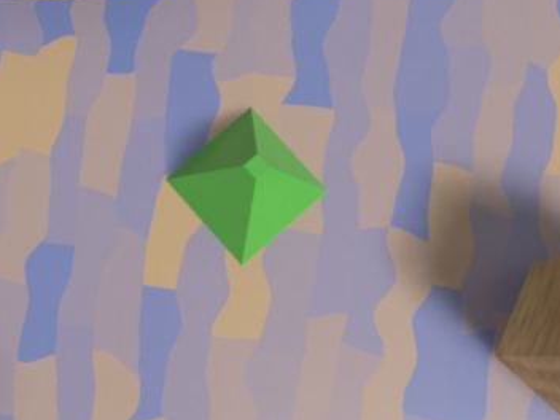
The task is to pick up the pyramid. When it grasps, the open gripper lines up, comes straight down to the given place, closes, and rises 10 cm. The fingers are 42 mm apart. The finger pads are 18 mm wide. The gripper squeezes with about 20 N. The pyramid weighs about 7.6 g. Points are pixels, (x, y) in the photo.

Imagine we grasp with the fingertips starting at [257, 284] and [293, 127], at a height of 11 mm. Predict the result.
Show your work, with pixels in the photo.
Way in: clear.
The fingers overlap it by 11 mm from their tips.
They meet a corner or a slope.
That's too steep for friction to hold.
Answer: It slips out of the fingers as they lift.
